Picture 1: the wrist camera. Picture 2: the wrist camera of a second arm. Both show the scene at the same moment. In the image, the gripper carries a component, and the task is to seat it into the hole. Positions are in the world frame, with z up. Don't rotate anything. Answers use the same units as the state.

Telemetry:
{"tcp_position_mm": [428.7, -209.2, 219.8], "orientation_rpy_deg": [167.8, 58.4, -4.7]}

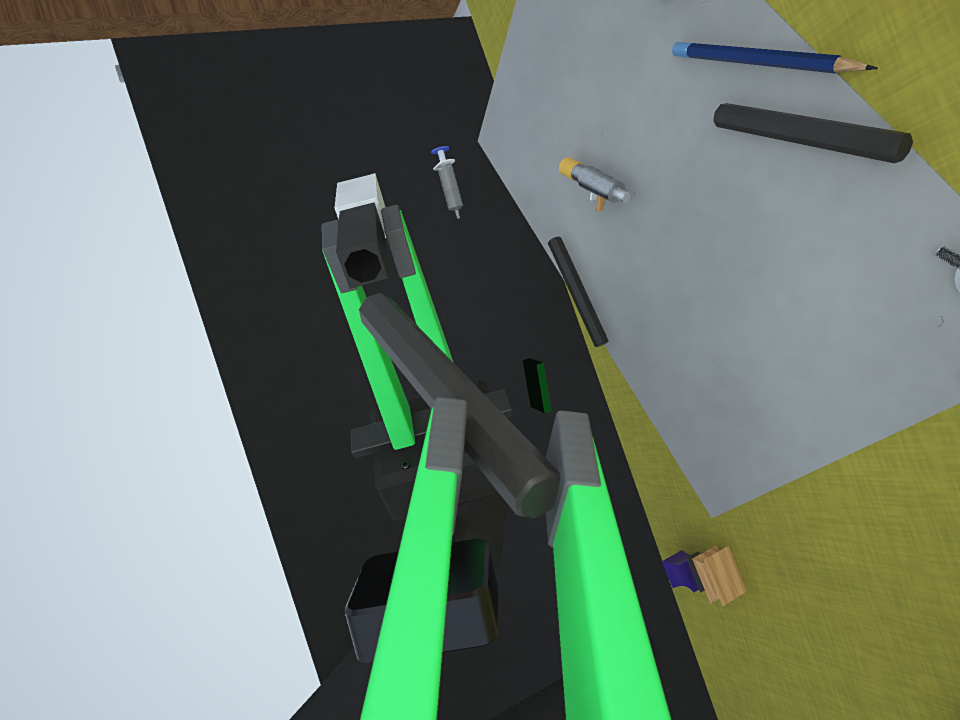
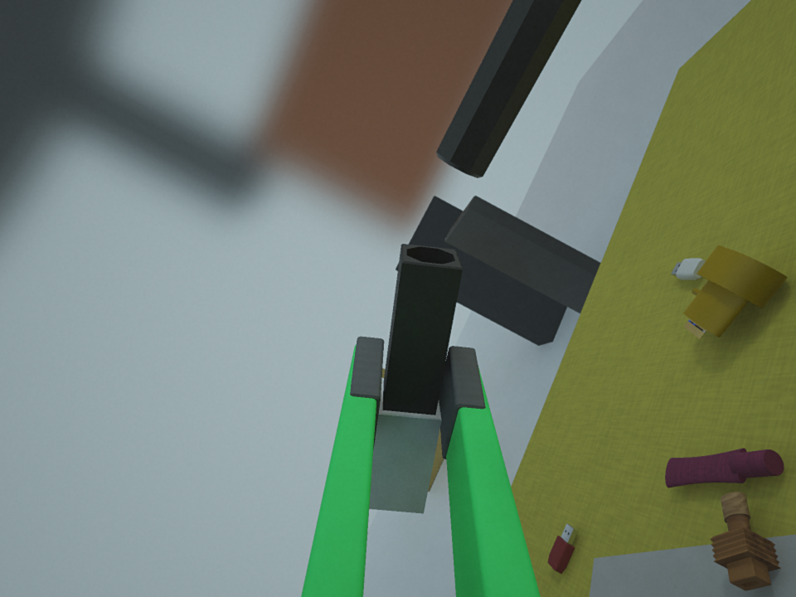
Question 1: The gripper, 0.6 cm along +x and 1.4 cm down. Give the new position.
[434.7, -209.2, 205.8]
